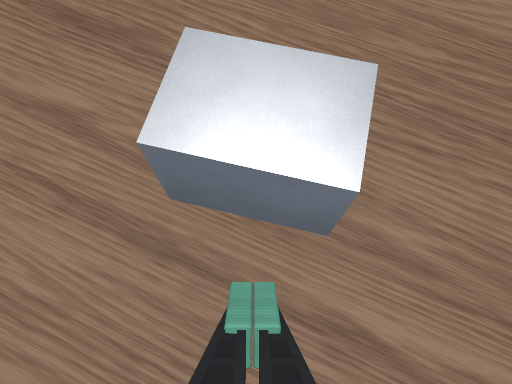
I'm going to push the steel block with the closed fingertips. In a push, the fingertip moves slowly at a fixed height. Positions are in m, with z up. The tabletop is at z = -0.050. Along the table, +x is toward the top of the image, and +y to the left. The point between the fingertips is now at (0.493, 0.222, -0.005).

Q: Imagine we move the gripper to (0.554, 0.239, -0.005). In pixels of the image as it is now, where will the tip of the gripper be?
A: (206, 129)

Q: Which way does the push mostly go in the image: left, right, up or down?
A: up

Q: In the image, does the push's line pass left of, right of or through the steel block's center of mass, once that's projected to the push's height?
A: Left of it

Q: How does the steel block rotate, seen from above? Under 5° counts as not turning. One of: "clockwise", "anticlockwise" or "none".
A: clockwise
